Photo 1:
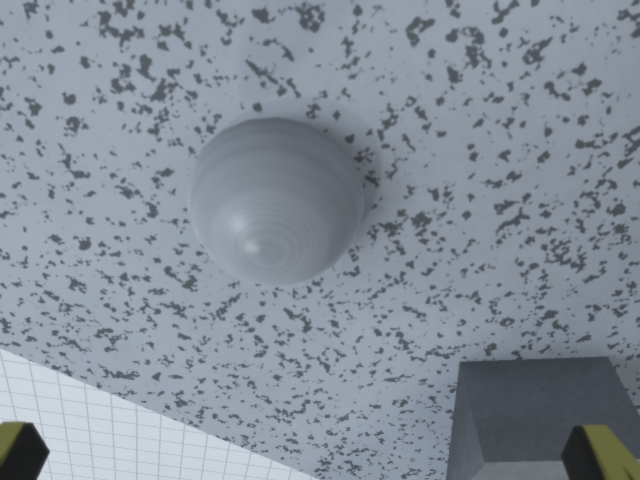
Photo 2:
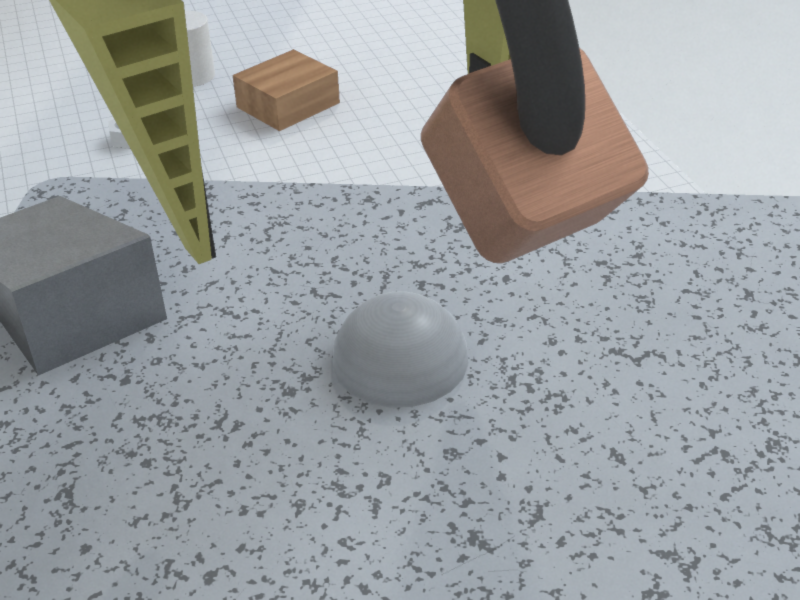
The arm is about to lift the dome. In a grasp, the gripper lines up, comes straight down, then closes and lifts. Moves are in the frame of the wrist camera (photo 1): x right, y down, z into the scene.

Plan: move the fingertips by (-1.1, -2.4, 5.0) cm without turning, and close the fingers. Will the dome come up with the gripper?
No

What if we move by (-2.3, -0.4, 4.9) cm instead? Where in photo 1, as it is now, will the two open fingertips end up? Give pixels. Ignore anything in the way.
(52, 356) and (399, 357)
